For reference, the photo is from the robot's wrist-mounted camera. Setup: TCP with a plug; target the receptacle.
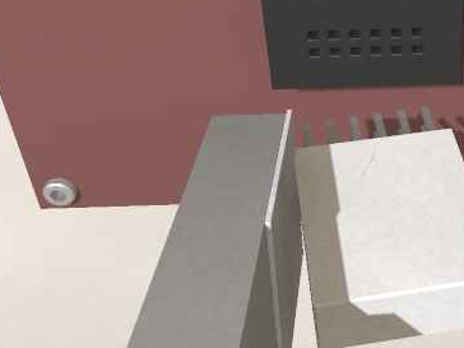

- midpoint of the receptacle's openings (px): [365, 42]
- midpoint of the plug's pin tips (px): [365, 126]
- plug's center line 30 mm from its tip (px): [403, 280]
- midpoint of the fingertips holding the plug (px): [389, 180]
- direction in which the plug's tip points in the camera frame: [-0.17, -0.54, 0.82]
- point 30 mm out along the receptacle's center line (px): [365, 165]
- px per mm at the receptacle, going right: 6.0
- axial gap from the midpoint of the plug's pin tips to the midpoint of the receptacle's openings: 22.6 mm
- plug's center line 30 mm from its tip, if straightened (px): [365, 290]
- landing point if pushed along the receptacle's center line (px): [365, 38]
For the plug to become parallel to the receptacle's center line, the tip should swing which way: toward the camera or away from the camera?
toward
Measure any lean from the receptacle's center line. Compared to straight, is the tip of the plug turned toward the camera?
No
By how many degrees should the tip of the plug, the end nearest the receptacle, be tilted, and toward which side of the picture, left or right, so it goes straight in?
9° to the right
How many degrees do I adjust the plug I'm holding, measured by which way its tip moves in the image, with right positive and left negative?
9°
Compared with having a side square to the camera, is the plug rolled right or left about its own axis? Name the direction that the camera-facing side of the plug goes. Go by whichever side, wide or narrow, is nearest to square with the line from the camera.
right
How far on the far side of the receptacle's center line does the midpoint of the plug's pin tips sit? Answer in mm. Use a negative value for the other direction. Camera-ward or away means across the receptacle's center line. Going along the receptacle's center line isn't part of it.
-0.9
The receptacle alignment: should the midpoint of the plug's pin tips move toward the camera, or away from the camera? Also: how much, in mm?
away, 0.9 mm
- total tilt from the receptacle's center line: 9°
